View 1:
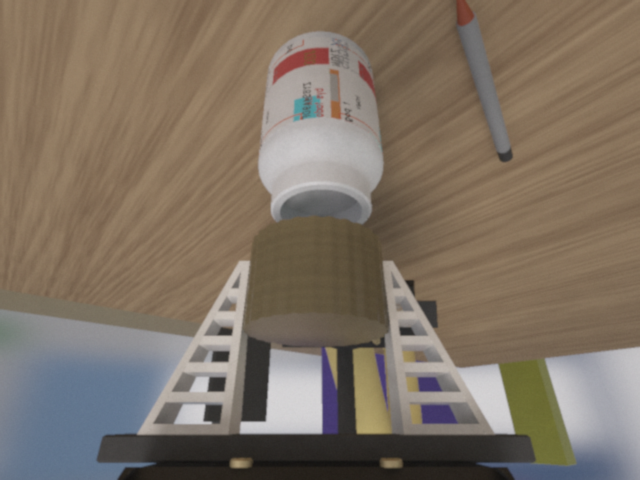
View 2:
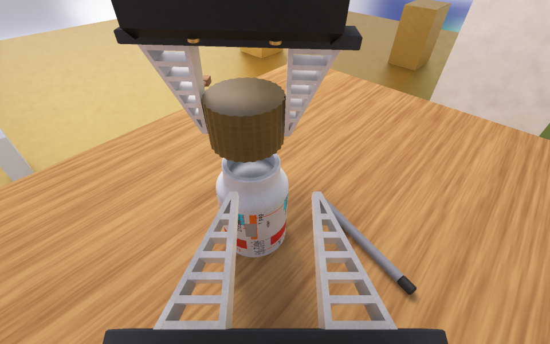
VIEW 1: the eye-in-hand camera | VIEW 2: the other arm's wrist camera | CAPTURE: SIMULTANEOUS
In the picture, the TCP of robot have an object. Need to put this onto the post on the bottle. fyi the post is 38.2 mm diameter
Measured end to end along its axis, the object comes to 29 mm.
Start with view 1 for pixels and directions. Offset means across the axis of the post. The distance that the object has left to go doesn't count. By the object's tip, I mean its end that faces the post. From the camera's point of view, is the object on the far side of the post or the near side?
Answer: The near side
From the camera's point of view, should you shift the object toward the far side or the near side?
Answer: The far side
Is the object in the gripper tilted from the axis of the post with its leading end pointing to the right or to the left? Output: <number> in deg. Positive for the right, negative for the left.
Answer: 1
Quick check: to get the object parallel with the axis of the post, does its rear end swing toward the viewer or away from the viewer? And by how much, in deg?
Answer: 0 degrees
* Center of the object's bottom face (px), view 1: (316, 249)
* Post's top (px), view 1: (321, 214)
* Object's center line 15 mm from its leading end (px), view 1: (316, 289)
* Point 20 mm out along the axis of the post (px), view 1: (321, 262)
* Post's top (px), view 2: (251, 161)
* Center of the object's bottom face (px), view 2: (247, 138)
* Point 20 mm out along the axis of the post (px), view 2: (249, 135)
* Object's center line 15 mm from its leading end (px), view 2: (245, 117)
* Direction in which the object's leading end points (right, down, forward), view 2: [0.00, 0.74, 0.68]
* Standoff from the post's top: 16.1 mm
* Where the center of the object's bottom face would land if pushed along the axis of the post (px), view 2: (248, 159)
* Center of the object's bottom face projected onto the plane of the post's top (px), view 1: (316, 210)
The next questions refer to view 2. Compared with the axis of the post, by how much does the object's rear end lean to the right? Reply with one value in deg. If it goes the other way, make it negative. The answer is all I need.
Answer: -1
